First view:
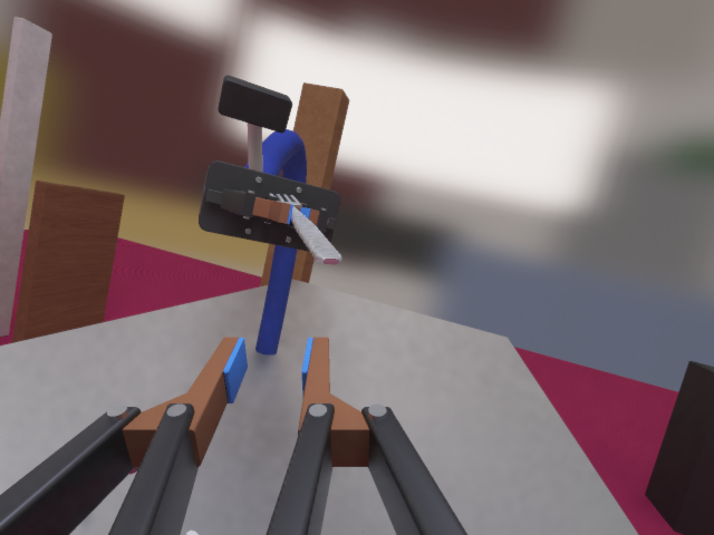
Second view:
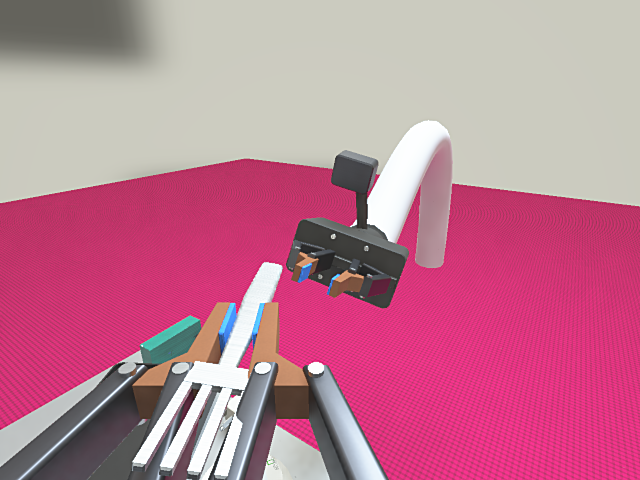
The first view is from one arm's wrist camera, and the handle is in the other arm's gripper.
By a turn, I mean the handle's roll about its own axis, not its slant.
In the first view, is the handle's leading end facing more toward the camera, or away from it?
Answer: toward
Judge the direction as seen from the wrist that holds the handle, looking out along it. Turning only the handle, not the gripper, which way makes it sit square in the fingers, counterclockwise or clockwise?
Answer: counterclockwise
